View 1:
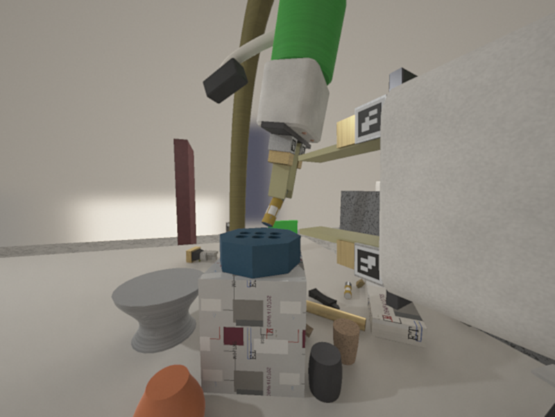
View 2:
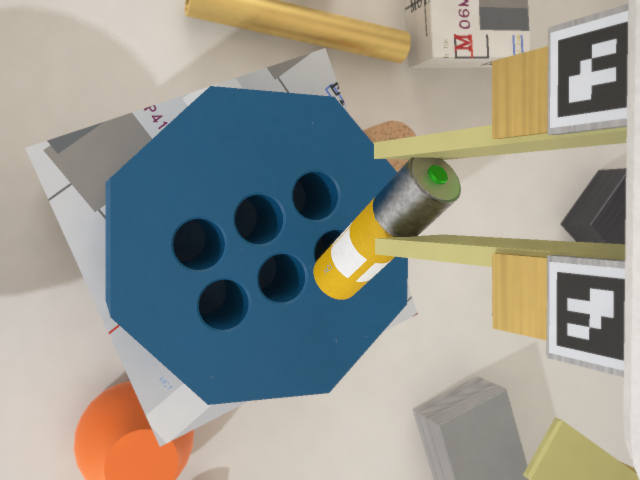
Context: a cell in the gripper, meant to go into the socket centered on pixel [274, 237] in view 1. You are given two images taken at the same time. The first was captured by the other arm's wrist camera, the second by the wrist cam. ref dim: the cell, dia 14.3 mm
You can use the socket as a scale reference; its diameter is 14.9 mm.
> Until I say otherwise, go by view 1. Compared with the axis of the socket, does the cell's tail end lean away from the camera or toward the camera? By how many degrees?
Away, 27 deg

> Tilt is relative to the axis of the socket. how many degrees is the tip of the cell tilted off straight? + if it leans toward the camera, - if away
+27°

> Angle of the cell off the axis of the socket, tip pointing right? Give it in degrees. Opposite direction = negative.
-23

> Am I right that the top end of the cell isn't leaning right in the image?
No

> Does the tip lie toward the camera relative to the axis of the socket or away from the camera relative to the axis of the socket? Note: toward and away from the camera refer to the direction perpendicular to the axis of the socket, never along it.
Toward

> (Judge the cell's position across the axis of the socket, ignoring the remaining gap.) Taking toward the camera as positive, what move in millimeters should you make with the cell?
-1.9 mm
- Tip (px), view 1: (267, 224)
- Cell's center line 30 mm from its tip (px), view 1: (276, 202)
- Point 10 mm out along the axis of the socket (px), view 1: (274, 228)
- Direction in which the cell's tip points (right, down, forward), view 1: [-0.37, 0.86, -0.36]
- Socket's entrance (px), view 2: (337, 253)
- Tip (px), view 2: (335, 277)
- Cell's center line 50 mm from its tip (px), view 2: (436, 176)
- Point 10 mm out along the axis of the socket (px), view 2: (350, 256)
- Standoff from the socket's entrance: 14.9 mm
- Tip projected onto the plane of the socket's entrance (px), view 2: (316, 272)
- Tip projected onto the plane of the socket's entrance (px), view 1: (266, 237)

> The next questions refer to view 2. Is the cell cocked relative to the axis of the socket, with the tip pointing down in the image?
Yes

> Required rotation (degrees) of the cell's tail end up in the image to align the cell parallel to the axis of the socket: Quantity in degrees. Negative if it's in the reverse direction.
-35
